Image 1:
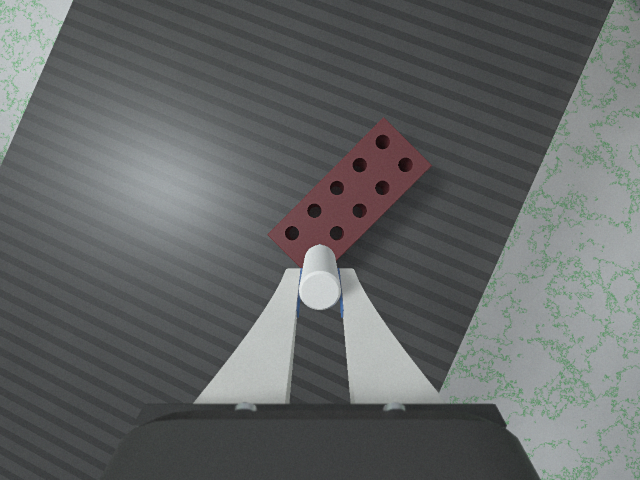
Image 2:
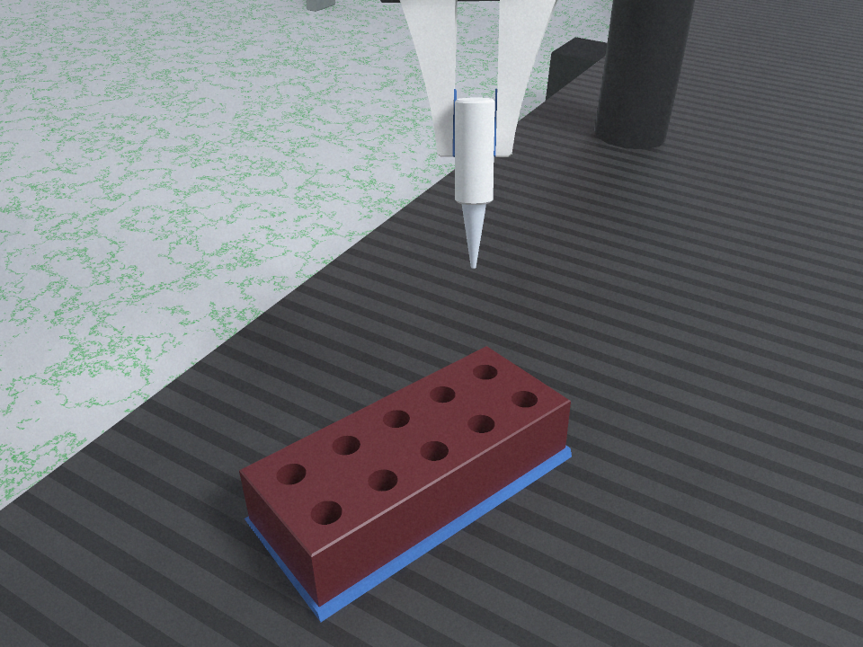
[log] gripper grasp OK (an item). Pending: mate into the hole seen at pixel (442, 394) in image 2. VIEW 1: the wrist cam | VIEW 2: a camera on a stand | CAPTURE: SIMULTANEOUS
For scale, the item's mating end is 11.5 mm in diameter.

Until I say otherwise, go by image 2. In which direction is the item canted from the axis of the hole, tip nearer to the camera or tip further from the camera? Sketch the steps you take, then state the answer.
If it were straight, the item would be seen about 61° from end-on
It's seen about 73° from end-on
Its back end leans 73 - 61 = 12° further from the camera, so its tip points nearer to the camera
Answer: nearer
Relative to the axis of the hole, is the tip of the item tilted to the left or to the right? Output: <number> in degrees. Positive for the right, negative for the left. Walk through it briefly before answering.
Tip at (473, 267)
50 mm back along its center line: (474, 159)
If it were straight, that would be at (475, 166)
The difference has a component of 0.8 px to the left
At about 2.28 px/mm, that's 0.8 / 2.28 = 0.4 mm
Its back end leans asin(0.4 / 50) = 0° that way
Answer: 0
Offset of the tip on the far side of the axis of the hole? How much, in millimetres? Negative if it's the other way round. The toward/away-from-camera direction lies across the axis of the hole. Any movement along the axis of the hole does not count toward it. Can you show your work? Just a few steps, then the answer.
Tip at (473, 267), hole at (442, 394)
Gap along the axis ≈ 70.6 mm
Pushed straight in, it lands at (470, 385)
Its miss has a component of 8.9 px further from the camera
Scale that way ≈ 1.21 px/mm
Offset = 8.9 / 1.21 = 7.4 mm
Answer: +7.4
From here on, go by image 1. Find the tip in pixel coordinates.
(320, 245)
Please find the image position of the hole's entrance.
(336, 233)
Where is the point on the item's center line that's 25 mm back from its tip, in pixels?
(320, 256)
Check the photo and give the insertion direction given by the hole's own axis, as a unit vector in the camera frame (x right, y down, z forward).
[0.02, -0.02, 1.00]
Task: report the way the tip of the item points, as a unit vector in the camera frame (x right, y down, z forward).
[0.00, -0.23, 0.97]
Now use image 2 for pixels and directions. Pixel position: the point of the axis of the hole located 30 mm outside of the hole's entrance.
(442, 346)
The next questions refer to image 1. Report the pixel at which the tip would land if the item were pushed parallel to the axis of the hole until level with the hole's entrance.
(321, 242)
